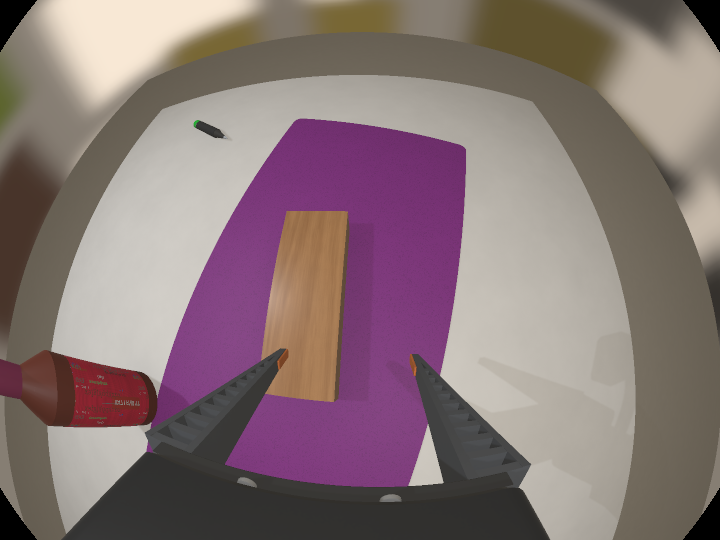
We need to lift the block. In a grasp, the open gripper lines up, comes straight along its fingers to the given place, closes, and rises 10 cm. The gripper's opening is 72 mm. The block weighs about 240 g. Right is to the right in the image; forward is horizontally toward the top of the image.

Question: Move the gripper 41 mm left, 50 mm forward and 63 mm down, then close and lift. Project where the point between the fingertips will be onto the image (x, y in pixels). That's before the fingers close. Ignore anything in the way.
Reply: [307, 304]

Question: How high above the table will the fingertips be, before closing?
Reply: 28 mm

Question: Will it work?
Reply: Yes.
